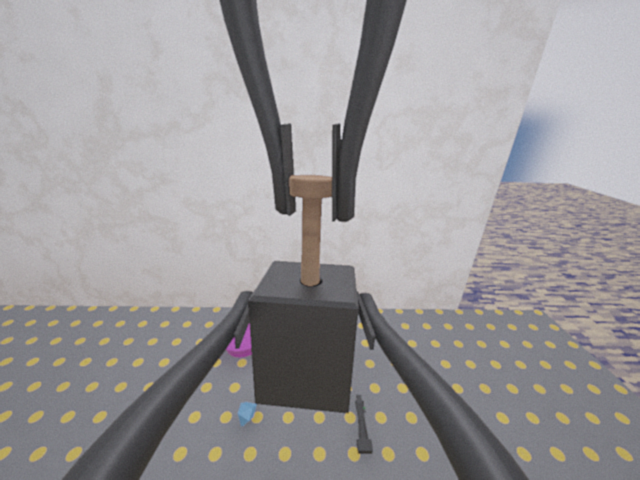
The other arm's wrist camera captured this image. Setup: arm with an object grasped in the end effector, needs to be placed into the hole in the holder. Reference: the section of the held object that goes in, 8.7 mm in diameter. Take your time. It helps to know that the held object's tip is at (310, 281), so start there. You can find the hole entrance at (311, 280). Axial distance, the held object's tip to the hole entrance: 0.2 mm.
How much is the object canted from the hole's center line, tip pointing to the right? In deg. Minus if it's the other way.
0

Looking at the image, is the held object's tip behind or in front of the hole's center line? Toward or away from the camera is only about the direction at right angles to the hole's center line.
In front

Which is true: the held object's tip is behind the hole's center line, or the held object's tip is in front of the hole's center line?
In front
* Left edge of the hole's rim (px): (300, 280)
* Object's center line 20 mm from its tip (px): (311, 242)
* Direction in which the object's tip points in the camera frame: [-0.04, 0.94, 0.35]
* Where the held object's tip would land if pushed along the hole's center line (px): (310, 282)
